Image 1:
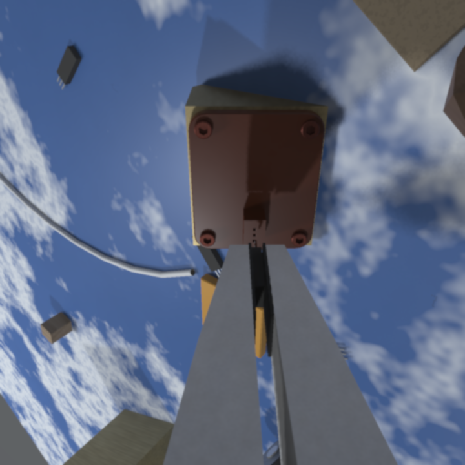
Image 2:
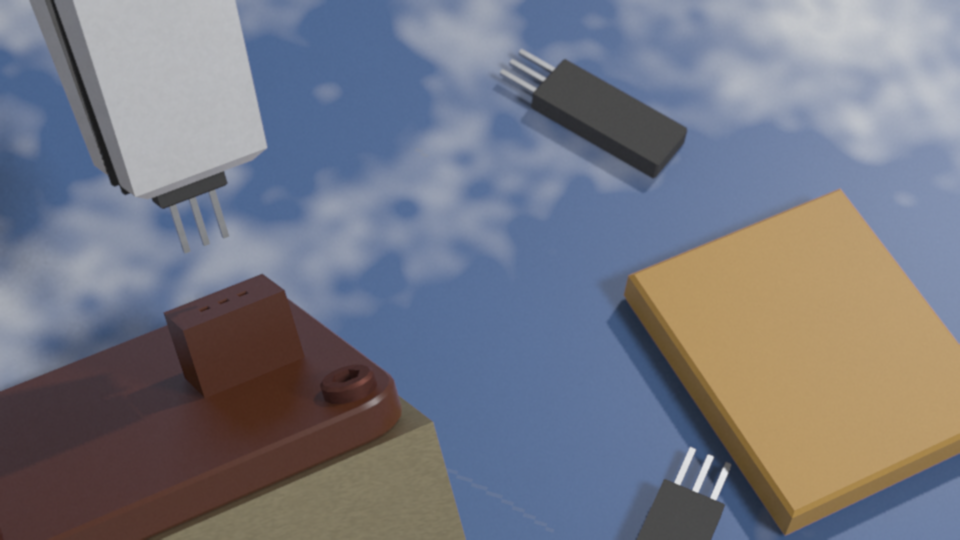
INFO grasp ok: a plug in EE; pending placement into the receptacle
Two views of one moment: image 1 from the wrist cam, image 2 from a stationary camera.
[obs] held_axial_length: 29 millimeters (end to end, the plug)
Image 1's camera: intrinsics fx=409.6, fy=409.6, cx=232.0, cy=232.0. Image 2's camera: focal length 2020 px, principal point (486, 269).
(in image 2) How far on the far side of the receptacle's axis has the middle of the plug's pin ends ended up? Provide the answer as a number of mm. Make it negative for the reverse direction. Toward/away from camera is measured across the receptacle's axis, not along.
0
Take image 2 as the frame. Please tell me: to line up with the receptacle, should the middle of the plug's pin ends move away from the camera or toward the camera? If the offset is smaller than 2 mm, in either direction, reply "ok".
ok
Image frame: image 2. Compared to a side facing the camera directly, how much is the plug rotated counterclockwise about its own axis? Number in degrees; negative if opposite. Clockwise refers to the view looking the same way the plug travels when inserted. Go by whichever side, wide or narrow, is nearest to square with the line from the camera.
12.7
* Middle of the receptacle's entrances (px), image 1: (254, 235)
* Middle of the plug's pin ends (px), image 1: (255, 246)
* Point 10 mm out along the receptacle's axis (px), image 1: (255, 249)
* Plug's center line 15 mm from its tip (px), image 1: (256, 270)
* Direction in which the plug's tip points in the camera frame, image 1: [0.01, -0.52, 0.85]
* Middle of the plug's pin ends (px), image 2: (206, 244)
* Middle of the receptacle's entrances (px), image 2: (223, 301)
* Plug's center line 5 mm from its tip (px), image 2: (194, 206)
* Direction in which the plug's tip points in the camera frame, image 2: [0.23, 0.90, 0.37]
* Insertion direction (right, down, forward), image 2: [0.23, 0.90, 0.36]
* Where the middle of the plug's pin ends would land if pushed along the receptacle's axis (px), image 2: (224, 301)
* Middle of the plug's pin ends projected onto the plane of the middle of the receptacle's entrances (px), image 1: (254, 235)
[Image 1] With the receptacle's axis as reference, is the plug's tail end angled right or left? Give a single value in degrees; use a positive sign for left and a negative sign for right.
0.6
